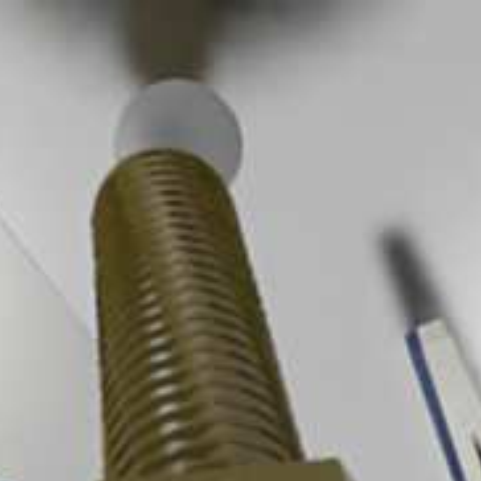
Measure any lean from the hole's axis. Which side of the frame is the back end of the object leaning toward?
Right

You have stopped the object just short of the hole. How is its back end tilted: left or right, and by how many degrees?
Right, 4°

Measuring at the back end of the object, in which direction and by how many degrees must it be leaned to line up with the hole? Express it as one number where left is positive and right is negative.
+4°

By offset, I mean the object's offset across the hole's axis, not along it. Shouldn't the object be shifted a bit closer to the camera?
No

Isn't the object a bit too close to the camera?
Yes

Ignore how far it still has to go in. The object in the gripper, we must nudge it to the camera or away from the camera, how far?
Away from the camera, 3.0 mm.

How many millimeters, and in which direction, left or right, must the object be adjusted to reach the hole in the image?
1.7 mm, right
